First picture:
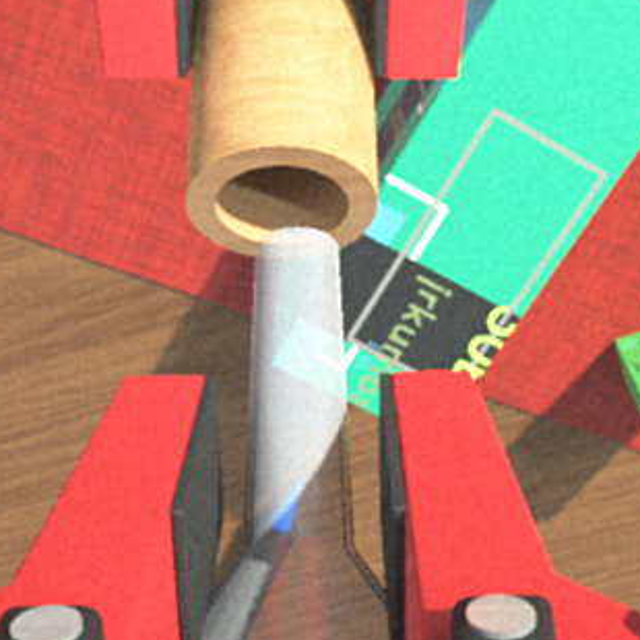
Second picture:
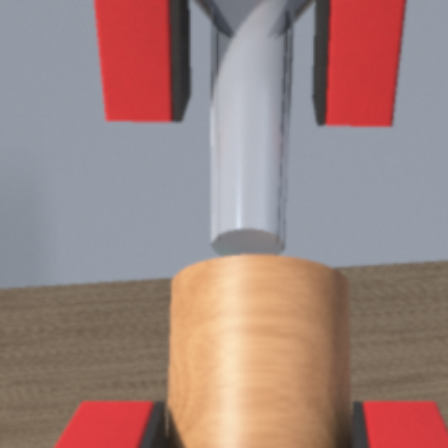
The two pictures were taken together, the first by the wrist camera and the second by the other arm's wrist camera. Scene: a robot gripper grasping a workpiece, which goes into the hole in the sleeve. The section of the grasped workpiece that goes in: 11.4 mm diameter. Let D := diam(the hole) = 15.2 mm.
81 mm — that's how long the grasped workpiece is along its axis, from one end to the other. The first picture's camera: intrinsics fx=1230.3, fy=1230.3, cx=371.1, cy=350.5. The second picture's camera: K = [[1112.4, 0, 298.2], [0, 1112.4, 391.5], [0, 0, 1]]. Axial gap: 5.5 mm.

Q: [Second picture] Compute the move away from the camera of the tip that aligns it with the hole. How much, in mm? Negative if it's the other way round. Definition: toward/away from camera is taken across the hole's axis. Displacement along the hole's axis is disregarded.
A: 0
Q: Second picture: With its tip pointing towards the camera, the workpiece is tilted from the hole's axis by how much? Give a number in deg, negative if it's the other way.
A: 5
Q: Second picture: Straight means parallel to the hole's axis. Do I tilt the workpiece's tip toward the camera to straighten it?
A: No.
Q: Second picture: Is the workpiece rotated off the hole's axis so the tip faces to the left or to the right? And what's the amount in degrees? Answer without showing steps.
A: 0°
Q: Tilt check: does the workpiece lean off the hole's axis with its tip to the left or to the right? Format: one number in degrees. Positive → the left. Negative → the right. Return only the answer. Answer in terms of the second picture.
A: 0
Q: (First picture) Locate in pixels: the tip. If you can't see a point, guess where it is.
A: (296, 247)
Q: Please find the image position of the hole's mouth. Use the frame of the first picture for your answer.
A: (282, 206)
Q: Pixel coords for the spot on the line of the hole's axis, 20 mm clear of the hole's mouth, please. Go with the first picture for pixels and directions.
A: (282, 360)
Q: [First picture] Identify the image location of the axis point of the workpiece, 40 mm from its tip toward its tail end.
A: (298, 604)
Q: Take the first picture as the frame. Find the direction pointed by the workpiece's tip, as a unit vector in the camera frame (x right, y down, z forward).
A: [-0.03, -0.92, 0.40]
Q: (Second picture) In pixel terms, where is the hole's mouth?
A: (261, 287)
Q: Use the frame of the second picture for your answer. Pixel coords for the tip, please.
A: (248, 245)
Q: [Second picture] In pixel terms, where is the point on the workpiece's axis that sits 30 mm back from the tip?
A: (251, 44)
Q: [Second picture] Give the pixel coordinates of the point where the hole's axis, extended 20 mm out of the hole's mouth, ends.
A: (262, 138)
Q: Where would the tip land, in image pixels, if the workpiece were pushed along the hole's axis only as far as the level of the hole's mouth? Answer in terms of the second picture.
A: (248, 287)
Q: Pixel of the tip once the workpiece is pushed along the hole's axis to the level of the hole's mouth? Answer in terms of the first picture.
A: (296, 207)
